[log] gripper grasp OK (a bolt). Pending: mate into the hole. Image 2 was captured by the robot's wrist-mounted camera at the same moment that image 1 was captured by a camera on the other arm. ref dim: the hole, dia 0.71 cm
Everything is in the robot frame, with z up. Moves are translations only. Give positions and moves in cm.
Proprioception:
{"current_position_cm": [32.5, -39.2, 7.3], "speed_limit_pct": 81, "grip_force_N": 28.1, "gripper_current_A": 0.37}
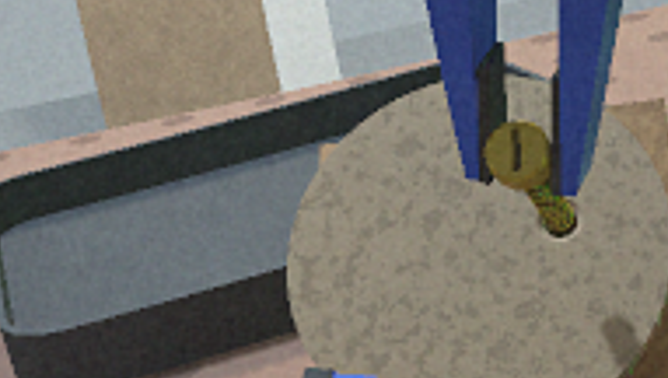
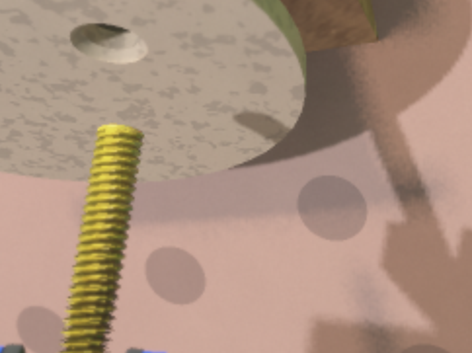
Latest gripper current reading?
0.37 A
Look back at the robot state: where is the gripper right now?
[32.5, -39.2, 7.3]
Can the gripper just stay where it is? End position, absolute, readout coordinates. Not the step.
[32.5, -39.2, 7.3]
